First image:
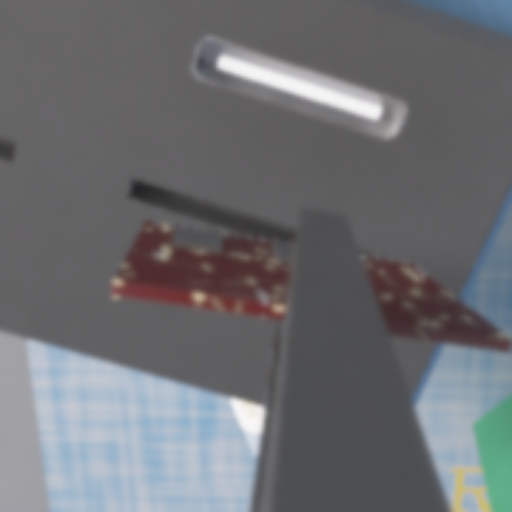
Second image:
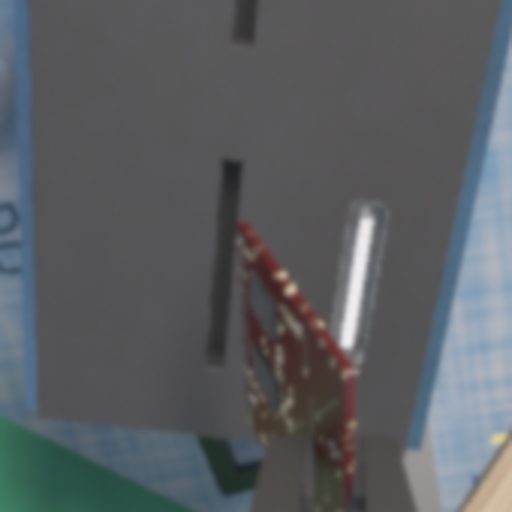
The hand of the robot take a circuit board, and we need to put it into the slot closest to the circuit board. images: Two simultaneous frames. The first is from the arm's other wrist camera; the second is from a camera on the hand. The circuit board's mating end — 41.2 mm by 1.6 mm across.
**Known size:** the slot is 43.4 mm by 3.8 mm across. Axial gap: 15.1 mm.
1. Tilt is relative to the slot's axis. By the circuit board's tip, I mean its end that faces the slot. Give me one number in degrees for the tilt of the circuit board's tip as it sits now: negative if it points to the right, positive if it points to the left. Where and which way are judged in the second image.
+21.0°
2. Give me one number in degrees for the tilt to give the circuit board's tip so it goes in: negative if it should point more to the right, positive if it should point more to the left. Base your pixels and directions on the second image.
-21.0°
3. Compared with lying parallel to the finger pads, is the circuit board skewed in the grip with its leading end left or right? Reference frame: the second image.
Left
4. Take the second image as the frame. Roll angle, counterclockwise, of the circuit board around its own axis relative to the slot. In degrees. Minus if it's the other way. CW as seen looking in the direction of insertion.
8.1
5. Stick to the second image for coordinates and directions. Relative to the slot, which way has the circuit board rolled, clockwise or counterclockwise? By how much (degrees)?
Counterclockwise, 8.1 deg
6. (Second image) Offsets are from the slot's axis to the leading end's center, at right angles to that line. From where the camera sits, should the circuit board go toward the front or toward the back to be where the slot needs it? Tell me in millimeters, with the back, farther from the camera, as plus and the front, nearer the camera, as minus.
-3 mm
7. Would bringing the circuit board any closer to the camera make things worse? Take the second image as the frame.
No
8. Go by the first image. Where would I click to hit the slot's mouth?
[252, 226]
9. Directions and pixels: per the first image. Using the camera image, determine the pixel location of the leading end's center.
[277, 245]
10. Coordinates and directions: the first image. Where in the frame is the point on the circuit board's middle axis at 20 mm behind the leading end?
[289, 267]
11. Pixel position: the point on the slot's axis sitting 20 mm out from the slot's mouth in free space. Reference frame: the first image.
[241, 286]
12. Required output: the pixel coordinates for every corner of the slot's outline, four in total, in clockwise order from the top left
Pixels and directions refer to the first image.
[132, 179], [374, 254], [367, 272], [127, 198]
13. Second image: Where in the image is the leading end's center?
[246, 325]
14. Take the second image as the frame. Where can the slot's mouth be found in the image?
[222, 270]
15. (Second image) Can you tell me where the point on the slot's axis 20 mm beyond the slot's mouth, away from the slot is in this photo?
[212, 315]
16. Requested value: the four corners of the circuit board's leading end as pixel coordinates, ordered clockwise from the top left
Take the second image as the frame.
[236, 222], [245, 221], [254, 415], [246, 417]
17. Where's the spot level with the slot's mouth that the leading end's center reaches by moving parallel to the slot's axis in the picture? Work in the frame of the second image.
[251, 291]
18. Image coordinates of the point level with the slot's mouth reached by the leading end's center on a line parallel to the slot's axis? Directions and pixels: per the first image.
[282, 203]
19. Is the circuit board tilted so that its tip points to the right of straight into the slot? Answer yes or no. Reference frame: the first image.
no
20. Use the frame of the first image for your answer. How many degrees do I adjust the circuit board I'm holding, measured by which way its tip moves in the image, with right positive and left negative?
4.8°
